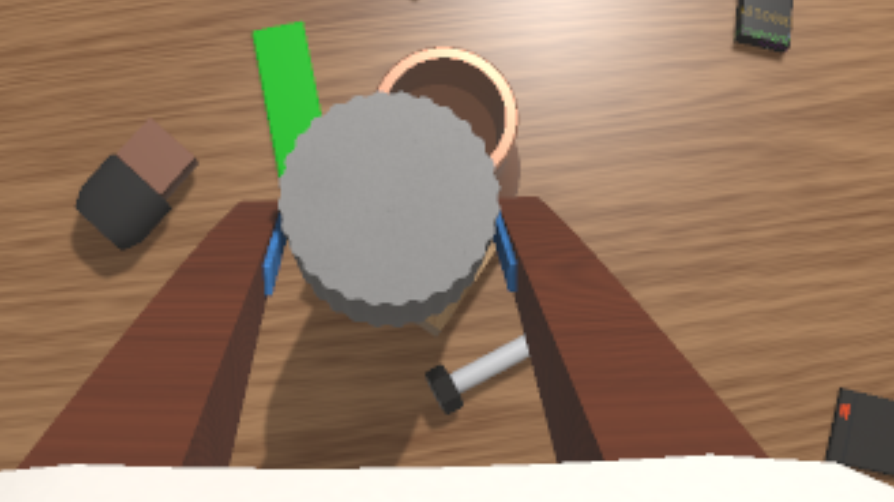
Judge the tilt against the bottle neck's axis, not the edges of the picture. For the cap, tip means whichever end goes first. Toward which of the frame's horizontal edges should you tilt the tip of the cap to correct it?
Toward the top edge
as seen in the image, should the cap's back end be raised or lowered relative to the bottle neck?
it should be lowered.
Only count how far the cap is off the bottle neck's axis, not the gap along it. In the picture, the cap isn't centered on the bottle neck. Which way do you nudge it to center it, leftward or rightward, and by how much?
Rightward, 11.0 mm
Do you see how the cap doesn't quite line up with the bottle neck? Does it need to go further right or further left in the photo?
It needs to go further right.
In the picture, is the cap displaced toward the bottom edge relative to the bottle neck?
Yes
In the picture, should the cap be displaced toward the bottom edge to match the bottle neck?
No
